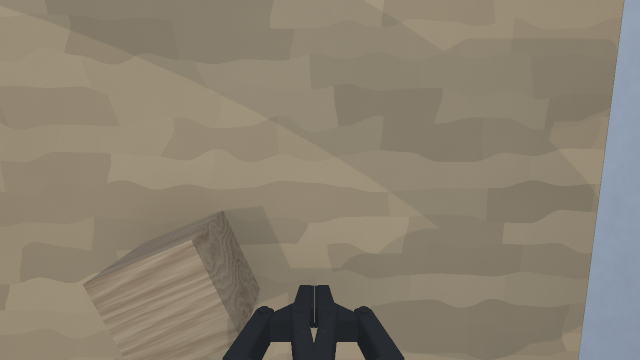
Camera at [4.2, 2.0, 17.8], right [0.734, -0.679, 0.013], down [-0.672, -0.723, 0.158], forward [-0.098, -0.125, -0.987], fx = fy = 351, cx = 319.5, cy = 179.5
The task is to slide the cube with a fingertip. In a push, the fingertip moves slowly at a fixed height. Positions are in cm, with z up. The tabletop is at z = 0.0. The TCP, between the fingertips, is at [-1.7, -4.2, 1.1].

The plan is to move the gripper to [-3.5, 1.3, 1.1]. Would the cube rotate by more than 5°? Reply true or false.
true

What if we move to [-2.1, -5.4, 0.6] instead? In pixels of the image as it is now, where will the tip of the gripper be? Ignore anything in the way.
[322, 309]

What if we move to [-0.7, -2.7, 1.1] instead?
[308, 261]

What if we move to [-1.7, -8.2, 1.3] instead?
[366, 348]
